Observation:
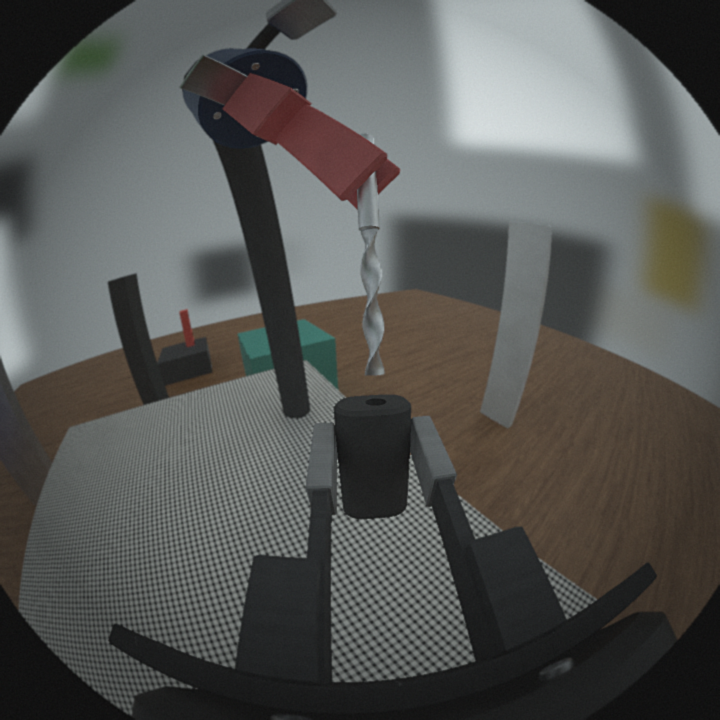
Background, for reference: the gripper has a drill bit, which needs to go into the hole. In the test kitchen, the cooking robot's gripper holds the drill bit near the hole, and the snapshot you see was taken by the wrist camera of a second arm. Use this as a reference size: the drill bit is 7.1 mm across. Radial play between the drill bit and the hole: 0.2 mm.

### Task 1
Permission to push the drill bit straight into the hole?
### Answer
Yes. It's lined up and straight, so guide it straight in.
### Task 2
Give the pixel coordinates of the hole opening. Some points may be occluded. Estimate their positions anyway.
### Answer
[375, 401]
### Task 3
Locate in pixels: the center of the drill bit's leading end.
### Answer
[374, 374]
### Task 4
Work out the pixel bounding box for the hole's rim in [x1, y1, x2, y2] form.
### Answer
[365, 398, 386, 405]
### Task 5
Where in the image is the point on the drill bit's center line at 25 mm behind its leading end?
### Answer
[372, 300]
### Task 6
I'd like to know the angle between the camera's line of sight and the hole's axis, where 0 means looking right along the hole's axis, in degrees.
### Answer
70
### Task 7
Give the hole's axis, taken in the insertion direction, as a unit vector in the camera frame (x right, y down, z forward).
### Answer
[0.04, 0.98, 0.19]
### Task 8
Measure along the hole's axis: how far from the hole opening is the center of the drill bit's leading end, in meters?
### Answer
0.0100 m
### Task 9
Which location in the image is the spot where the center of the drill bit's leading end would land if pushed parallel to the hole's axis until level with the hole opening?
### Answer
[375, 401]
